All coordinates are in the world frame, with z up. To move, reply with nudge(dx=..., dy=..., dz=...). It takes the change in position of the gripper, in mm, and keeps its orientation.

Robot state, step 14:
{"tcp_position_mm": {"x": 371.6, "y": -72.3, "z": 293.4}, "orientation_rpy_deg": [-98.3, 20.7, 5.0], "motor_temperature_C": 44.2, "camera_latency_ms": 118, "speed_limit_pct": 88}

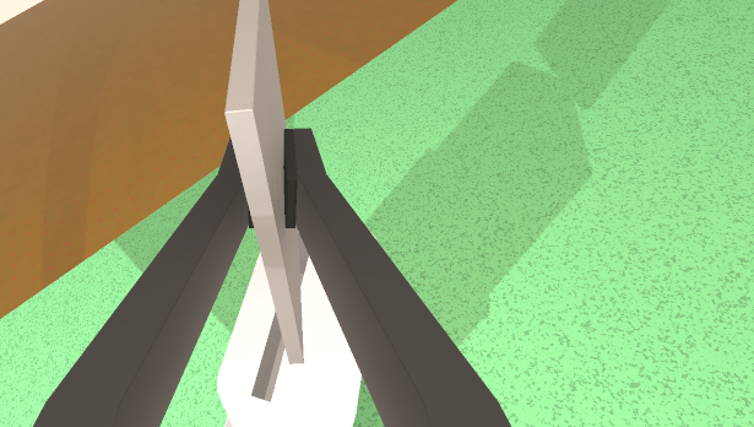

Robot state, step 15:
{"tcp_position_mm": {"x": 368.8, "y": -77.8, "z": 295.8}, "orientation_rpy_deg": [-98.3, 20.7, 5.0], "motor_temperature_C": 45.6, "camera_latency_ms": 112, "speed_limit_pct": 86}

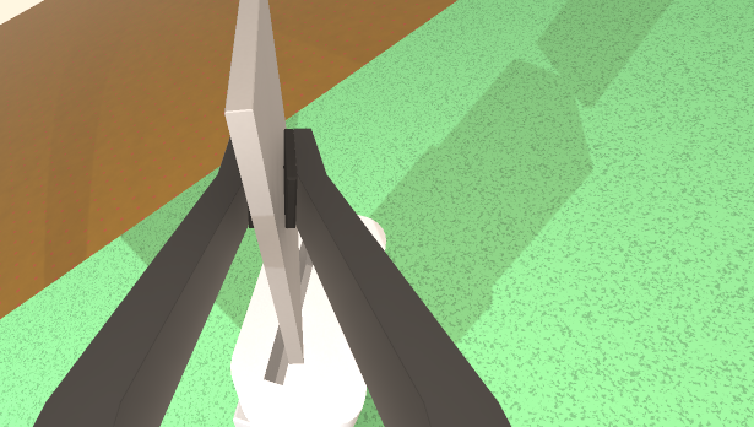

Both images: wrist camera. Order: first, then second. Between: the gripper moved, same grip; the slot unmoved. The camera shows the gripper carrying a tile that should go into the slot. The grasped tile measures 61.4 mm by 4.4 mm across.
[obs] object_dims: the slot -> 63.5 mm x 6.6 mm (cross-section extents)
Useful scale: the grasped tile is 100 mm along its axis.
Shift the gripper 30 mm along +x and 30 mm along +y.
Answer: nudge(dx=30.0, dy=30.0, dz=0.0)

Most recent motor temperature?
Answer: 45.6 C
